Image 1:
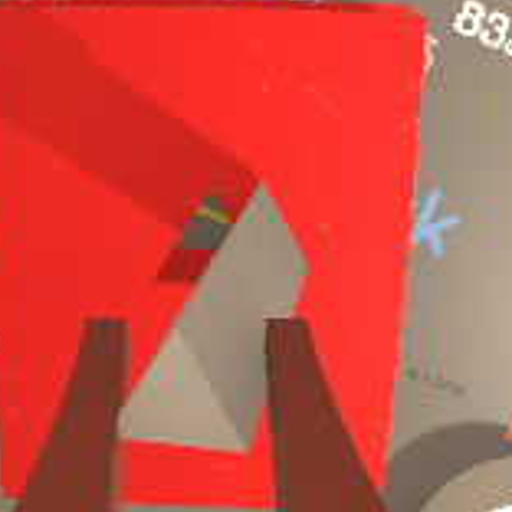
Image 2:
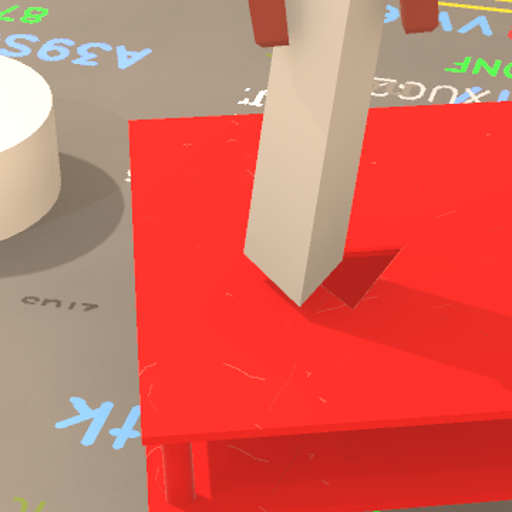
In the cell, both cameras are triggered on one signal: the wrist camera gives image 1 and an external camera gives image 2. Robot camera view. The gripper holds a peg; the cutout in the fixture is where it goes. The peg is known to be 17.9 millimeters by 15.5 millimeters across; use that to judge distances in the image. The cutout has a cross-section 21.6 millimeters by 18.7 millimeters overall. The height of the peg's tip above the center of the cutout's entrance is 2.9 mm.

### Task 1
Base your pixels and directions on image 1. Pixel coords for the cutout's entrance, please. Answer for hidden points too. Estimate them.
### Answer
x=209, y=252

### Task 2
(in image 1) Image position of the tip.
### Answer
x=260, y=235

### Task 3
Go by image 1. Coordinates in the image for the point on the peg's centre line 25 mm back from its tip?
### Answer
x=239, y=278

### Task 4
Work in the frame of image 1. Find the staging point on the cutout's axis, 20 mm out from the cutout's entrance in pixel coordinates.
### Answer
x=206, y=292

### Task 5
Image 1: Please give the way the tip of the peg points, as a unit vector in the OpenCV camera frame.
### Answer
[0.21, -0.41, 0.89]

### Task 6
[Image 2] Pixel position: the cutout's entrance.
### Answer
x=346, y=268

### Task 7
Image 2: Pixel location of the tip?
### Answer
x=295, y=273

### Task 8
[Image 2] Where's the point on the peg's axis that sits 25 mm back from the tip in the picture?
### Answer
x=314, y=155

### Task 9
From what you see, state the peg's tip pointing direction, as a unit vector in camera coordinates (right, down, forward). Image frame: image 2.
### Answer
[-0.21, 0.79, 0.58]

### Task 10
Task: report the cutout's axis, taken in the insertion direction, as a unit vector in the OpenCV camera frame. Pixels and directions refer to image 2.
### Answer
[-0.04, 0.81, 0.59]

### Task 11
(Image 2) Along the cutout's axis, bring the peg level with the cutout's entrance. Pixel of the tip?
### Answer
x=295, y=286

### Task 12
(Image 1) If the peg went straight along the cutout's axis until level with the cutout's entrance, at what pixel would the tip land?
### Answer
x=260, y=230

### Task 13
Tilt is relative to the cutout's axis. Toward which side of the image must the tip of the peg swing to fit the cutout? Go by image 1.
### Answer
Left

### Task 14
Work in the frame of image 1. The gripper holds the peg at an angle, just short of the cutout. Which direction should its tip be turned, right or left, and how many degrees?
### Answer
Left, 9 degrees

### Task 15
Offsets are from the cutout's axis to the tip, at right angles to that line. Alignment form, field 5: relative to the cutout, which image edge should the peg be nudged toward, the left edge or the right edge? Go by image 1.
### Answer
Left edge

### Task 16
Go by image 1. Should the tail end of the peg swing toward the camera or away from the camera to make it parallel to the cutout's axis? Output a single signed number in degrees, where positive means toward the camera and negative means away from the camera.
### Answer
-2

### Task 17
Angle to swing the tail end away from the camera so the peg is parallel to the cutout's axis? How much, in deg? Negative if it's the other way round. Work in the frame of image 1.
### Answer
2

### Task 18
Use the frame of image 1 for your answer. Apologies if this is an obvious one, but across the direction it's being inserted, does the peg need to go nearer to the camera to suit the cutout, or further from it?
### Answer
further

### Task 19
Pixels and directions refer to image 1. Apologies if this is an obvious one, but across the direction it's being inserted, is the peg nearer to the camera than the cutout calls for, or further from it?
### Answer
nearer
